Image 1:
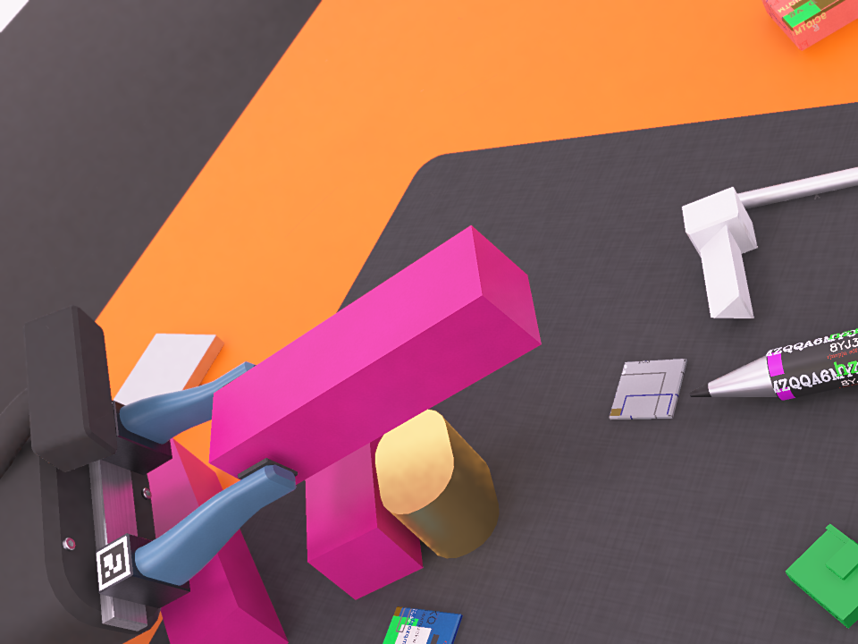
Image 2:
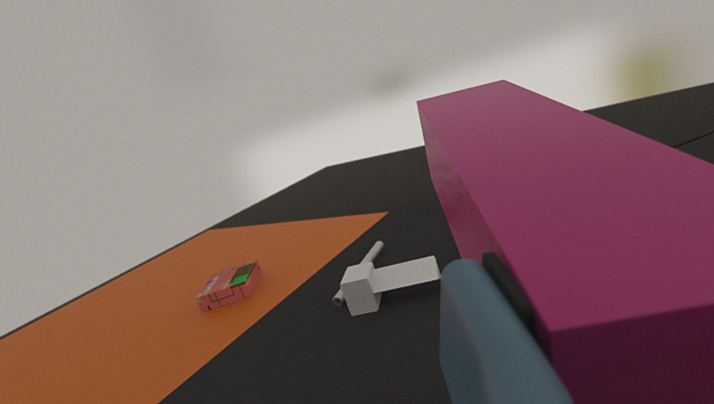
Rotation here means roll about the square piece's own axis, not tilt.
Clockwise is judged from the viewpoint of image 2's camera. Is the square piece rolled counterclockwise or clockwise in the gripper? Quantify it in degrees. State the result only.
11.9° counterclockwise
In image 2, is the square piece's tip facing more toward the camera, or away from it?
Away
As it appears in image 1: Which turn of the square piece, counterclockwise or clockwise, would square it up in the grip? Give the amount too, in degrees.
11.9° counterclockwise
